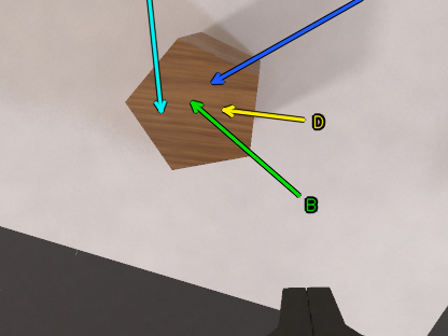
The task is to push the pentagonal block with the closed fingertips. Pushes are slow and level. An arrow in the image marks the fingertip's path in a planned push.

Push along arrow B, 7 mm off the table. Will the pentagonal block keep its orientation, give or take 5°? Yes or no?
No
